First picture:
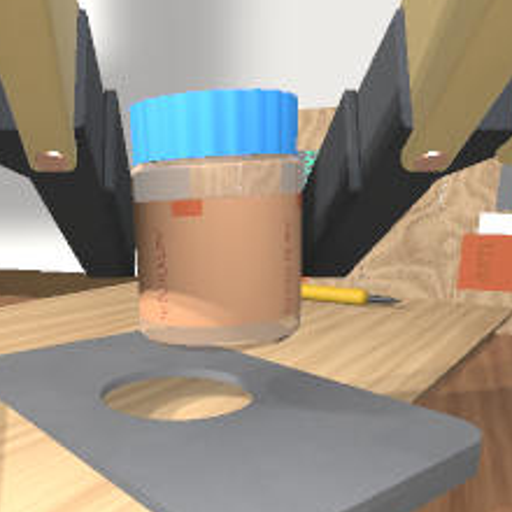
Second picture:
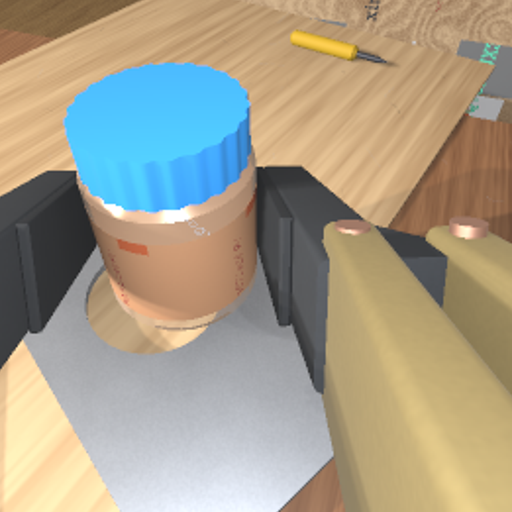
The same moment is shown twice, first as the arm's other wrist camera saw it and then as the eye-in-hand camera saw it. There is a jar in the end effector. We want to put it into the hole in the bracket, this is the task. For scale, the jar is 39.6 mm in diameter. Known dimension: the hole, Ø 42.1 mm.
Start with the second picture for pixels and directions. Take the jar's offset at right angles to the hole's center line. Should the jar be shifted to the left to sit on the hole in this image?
Yes
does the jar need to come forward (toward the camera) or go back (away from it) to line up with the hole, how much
back, 8.3 mm
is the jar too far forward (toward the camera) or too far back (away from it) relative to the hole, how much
too far forward, 8.3 mm
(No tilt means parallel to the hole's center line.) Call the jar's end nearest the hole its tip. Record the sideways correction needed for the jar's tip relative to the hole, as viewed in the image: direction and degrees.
Left, 2.3°
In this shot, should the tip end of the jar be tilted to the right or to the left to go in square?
It should be tilted to the left.
